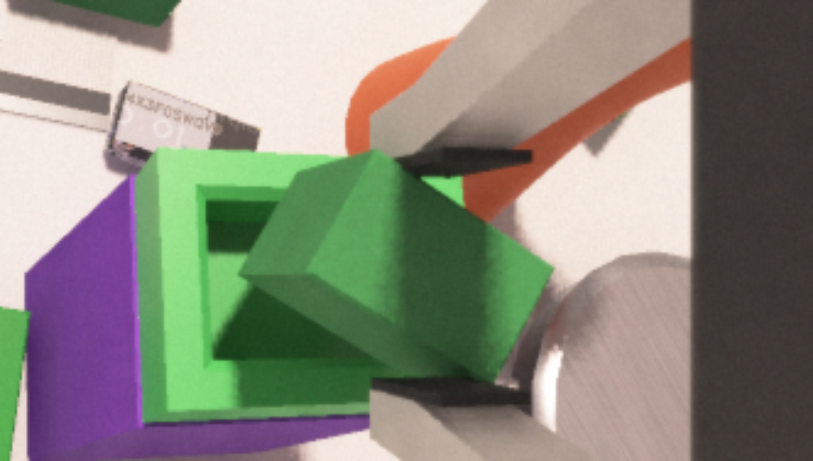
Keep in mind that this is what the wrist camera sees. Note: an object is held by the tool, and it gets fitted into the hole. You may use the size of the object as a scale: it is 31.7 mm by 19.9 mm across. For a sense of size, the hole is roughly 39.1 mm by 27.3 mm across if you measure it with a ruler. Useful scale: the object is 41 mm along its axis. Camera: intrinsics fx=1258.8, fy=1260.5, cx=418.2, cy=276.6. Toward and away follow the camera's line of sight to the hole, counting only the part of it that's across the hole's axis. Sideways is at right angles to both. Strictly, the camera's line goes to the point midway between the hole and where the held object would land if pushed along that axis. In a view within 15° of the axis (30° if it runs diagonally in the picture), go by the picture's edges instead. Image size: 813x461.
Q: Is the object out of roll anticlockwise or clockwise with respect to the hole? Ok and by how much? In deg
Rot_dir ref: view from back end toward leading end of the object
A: 30.6 deg clockwise

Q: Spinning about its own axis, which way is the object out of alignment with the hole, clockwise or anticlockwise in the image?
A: It's out clockwise.

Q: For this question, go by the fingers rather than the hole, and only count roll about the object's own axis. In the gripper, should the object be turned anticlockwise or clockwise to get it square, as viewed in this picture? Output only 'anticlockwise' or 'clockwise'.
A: anticlockwise

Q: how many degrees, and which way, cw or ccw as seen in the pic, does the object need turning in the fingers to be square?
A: 30.6° ccw

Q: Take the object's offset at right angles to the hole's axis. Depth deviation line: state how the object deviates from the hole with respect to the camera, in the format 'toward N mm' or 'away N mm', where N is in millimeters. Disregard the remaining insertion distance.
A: away 2.1 mm

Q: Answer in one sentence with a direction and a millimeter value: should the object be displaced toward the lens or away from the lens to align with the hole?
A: It should be displaced 2.1 mm toward the lens.

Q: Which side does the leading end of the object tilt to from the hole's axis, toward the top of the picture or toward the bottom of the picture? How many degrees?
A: 8.6 deg up

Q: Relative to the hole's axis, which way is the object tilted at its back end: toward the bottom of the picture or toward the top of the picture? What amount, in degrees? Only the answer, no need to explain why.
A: 8.6 deg down

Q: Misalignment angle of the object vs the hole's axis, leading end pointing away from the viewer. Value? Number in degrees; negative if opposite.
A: 8.0

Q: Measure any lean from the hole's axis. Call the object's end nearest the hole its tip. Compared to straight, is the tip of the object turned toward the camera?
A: No
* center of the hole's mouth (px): [324, 277]
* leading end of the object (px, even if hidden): [345, 272]
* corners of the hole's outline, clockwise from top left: [208, 196], [422, 203], [434, 354], [215, 358]
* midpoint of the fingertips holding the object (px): [410, 277]
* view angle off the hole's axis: 22.5 deg
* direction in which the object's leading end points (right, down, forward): [-0.36, 0.00, 0.93]
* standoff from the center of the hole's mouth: 4.2 mm
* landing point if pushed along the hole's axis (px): [336, 276]
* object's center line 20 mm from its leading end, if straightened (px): [389, 245]
